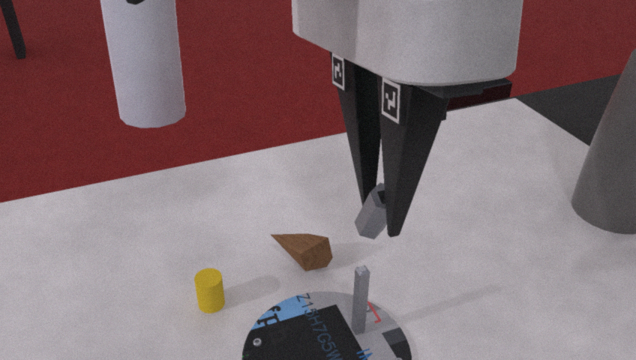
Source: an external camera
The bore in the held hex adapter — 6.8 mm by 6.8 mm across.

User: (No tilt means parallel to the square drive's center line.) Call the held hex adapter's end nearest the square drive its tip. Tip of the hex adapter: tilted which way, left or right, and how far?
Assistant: 13° to the left
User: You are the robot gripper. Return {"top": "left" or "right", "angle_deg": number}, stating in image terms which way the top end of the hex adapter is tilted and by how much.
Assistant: {"top": "right", "angle_deg": 13}
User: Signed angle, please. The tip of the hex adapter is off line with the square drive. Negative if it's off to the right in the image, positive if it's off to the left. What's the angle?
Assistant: 13°
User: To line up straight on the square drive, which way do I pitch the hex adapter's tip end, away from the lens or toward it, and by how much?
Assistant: Toward the lens, 22°
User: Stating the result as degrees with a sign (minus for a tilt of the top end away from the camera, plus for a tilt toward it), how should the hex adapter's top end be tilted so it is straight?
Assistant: -22°
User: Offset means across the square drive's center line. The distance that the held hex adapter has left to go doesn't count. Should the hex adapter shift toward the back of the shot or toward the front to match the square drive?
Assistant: Toward the back
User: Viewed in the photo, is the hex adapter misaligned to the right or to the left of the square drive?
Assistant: Right
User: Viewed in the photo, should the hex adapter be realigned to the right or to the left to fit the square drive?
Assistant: Left
